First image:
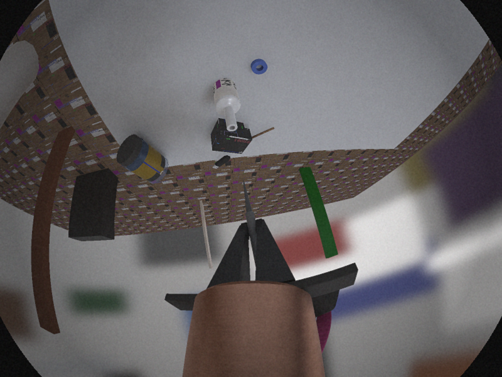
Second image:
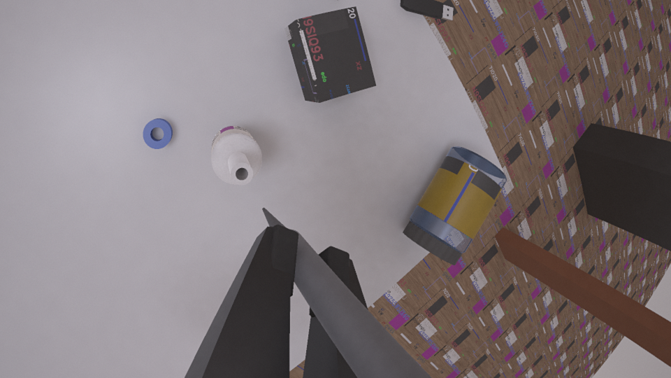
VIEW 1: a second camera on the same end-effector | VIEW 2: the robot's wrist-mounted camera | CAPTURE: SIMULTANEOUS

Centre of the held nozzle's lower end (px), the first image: (243, 180)
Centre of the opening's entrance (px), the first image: (232, 127)
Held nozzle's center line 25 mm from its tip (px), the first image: (248, 206)
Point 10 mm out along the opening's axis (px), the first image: (233, 134)
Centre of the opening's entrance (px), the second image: (241, 174)
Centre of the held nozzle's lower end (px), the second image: (263, 209)
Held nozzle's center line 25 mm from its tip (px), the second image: (282, 235)
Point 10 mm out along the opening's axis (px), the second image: (243, 179)
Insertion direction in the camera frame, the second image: [-0.34, -0.29, 0.90]
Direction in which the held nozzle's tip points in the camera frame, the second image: [-0.39, -0.24, 0.89]
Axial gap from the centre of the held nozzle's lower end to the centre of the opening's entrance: 63 mm
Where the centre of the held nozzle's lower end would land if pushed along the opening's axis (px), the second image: (246, 167)
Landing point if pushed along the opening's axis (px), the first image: (233, 130)
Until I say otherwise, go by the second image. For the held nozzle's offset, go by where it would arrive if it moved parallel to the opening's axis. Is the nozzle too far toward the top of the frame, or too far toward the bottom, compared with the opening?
Too far toward the top
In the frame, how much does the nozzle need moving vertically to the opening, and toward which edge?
3 mm, toward the bottom edge
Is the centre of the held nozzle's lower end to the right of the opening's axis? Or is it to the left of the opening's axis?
Right
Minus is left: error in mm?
2 mm
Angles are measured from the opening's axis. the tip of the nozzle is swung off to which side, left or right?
left
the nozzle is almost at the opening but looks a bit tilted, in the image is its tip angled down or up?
its tip is angled down.
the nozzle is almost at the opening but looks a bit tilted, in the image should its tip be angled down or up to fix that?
its tip should be angled up.
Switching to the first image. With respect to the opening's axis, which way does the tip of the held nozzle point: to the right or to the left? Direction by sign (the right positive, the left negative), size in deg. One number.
1.0
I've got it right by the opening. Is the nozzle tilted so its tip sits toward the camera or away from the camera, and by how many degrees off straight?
Tip toward the camera, 4.0°
